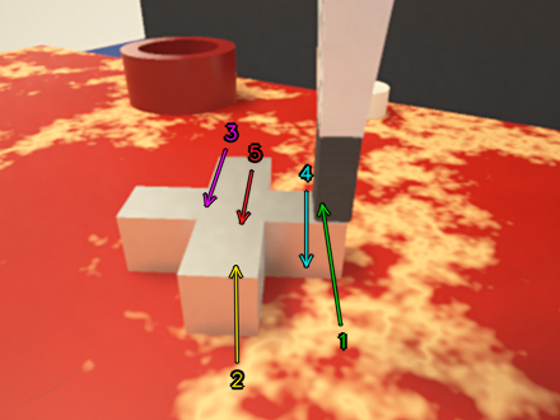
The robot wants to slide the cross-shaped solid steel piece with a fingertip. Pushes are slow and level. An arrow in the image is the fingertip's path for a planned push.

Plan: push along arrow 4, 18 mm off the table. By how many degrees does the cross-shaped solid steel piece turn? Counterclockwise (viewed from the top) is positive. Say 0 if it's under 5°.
-46
